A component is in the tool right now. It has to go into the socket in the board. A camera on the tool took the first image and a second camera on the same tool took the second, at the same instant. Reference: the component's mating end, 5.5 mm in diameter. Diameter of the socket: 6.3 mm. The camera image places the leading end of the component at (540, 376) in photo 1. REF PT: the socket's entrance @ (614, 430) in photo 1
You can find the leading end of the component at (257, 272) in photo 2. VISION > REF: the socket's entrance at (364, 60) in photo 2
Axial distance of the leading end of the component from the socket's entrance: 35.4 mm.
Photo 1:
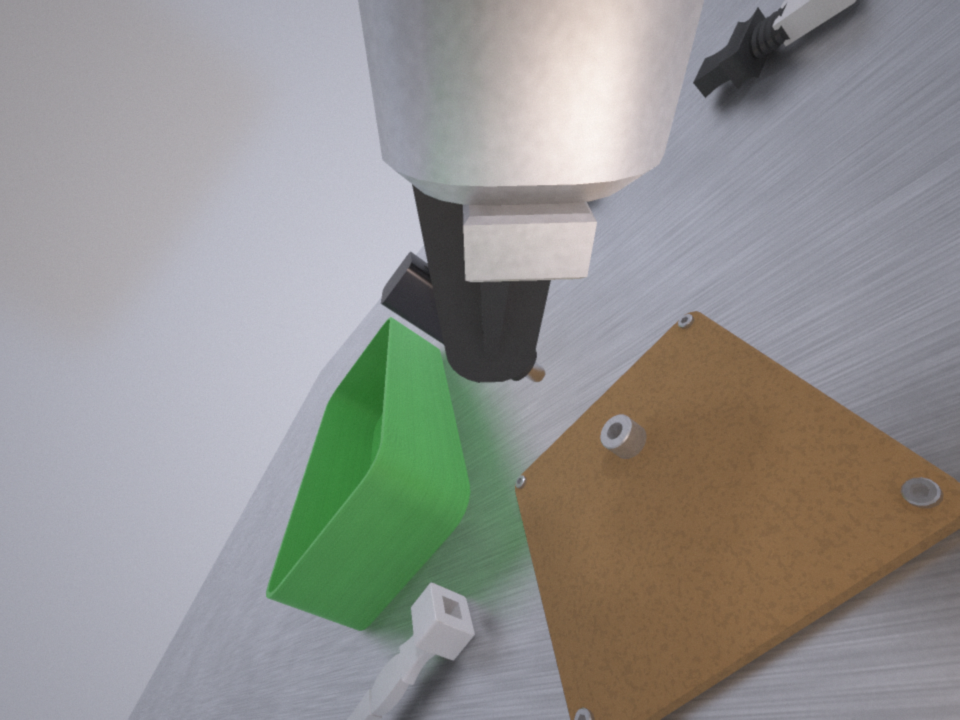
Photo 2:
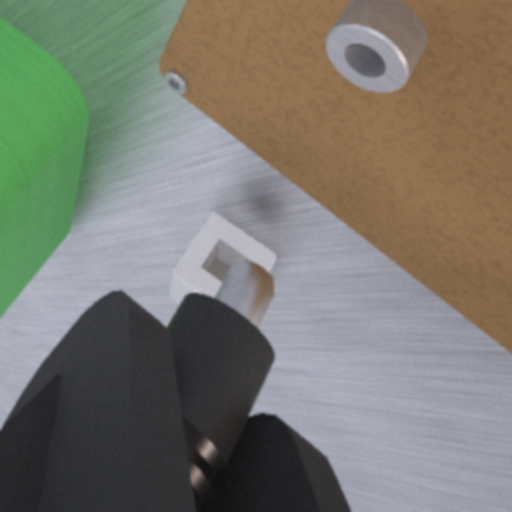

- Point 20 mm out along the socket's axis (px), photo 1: (572, 400)
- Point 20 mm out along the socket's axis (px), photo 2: (301, 163)
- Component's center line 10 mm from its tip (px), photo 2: (213, 356)
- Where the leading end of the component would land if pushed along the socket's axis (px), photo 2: (379, 65)
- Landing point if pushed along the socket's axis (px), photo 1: (619, 432)
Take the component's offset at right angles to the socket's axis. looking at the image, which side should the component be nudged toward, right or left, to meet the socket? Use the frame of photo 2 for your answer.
left
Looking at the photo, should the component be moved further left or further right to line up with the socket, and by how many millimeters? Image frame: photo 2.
Further left, 2.0 mm
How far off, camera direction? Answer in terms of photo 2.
0.8 mm too close to the camera.
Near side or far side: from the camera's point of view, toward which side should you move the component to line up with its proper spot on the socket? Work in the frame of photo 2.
Far side
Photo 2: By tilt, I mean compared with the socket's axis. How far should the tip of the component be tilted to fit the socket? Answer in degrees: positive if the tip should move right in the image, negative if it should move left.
+2.7°
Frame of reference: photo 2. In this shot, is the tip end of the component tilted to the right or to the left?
It's tilted to the left.
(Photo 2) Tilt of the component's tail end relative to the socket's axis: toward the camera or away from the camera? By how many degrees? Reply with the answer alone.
0.4° away
